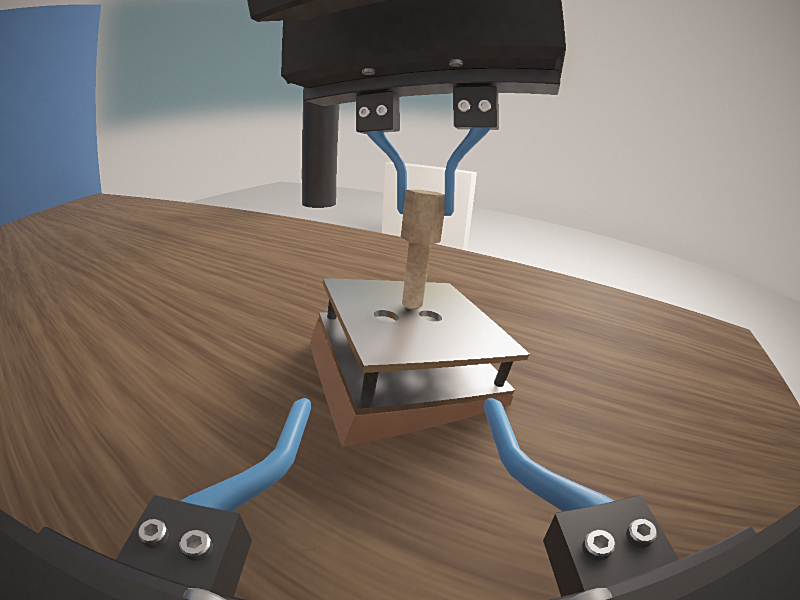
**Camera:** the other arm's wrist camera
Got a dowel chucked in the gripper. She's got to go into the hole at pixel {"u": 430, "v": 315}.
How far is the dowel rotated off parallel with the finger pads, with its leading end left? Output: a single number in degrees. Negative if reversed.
7
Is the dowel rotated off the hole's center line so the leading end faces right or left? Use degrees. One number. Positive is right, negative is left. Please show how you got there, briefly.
Leading end at (411, 306)
50 mm back along its center line: (425, 195)
If it were straight, that would be at (436, 197)
The difference has a component of 10.3 px left
At about 2.44 px/mm, that's 10.3 / 2.44 = 4.2 mm
Its rear end leans asin(4.2 / 50) = 5° that way, so its leading end points right
Answer: 5
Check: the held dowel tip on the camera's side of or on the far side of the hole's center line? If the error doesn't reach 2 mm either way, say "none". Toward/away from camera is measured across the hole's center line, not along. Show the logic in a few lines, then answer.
Leading end at (411, 306), hole at (430, 315)
Gap along the axis ≈ 1.1 mm
Pushed straight in, it lands at (411, 308)
Its miss has a component of 2.6 px away from the camera
Scale that way ≈ 0.91 px/mm
Offset = 2.6 / 0.91 = 2.9 mm
Answer: Far side
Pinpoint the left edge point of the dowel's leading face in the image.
(404, 305)
